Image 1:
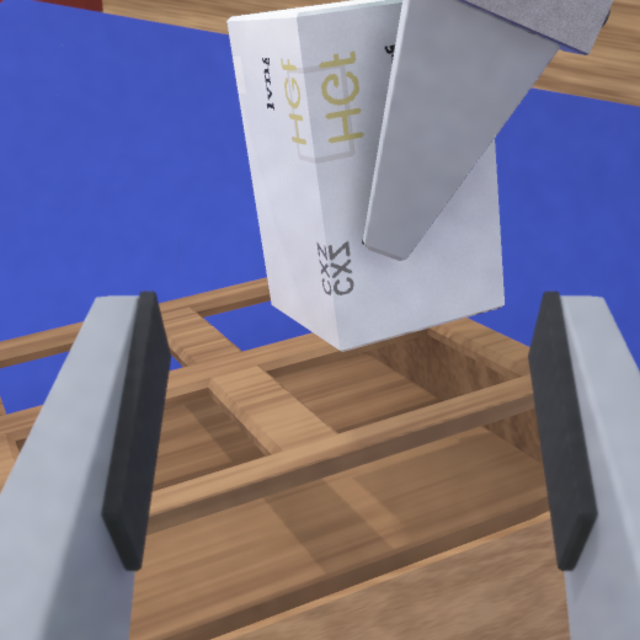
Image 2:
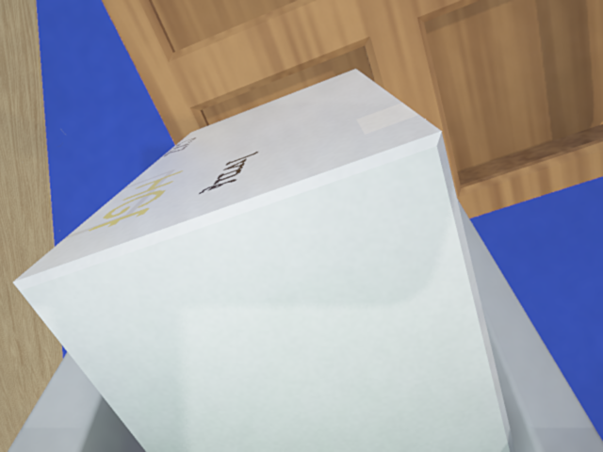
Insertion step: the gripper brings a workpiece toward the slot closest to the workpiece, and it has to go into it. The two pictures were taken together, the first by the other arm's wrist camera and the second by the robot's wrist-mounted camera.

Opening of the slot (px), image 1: (388, 368)
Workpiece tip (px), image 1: (383, 307)
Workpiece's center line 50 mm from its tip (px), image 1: (362, 122)
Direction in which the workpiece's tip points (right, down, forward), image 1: [0.12, 0.92, 0.38]
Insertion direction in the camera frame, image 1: [0.12, 0.92, 0.38]
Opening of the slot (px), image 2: (310, 161)
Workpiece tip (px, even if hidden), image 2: (302, 180)
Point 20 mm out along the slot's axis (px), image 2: (310, 180)
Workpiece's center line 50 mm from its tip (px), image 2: (298, 266)
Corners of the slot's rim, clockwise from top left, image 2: (198, 111), (365, 45), (411, 207), (265, 255)
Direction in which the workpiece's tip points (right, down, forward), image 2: [0.00, -0.43, 0.90]
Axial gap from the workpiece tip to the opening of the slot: 1.9 cm
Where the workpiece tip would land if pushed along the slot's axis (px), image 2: (302, 162)
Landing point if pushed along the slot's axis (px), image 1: (390, 371)
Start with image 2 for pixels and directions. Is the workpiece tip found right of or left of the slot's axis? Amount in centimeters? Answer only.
Left, 0.2 cm
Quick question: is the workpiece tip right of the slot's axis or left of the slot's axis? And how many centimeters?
Left, 0.2 cm
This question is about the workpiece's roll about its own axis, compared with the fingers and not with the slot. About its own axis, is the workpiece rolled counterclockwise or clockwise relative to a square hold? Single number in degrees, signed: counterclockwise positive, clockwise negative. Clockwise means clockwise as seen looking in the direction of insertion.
20
